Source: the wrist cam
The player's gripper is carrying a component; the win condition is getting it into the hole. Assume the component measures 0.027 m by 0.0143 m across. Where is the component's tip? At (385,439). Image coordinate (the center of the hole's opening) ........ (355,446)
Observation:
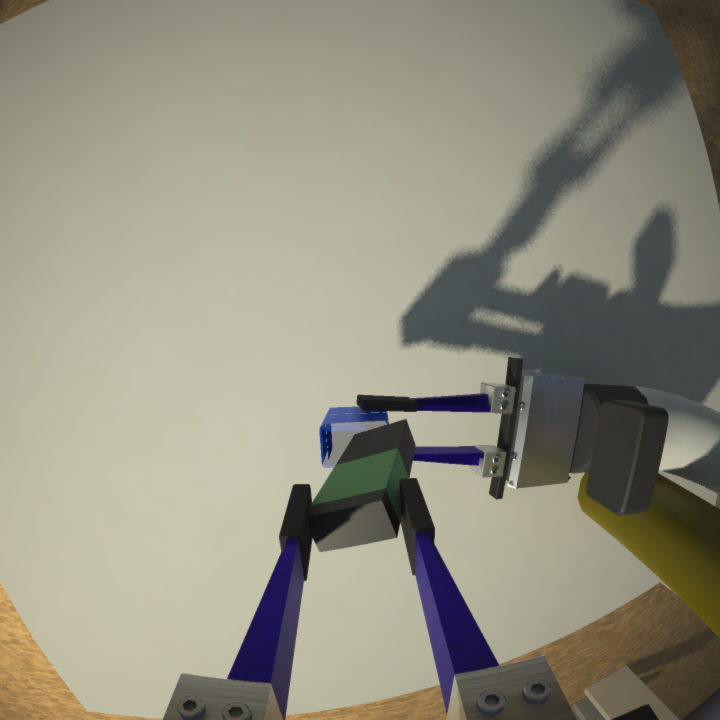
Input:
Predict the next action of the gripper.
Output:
Tilt the component's rear end 9 degrees to the right and 4 degrees nearer to the camera, pivoting on its leading end. Twist it 18 degrees clockwise, as seen from its rear end. Move the component 14.7 mm to the left and 6.2 mm further from the camera. Then guide it straight in.
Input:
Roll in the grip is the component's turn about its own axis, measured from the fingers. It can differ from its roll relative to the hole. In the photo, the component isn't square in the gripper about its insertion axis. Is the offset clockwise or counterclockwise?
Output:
Counterclockwise
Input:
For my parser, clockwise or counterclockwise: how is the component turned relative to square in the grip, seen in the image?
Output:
counterclockwise
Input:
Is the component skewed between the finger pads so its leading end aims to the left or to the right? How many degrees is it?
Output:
right, 13 degrees
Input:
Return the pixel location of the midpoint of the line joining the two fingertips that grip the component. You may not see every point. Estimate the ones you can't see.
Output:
(356,503)
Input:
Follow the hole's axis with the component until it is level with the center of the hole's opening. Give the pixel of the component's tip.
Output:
(384,436)
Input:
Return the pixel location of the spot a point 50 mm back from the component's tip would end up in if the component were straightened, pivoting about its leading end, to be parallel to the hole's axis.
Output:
(387,478)
